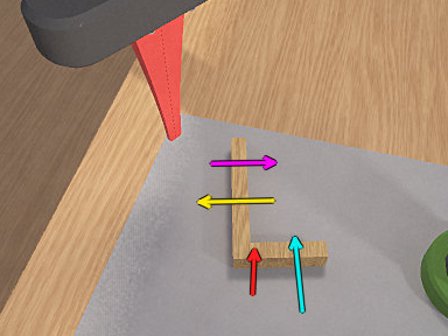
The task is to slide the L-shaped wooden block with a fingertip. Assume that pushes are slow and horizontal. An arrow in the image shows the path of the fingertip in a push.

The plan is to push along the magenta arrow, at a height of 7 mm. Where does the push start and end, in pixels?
From (212, 163) to (274, 162)

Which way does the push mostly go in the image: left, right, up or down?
right

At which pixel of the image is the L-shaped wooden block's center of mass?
(255, 216)

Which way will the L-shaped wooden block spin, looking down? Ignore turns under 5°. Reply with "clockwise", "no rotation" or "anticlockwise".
clockwise
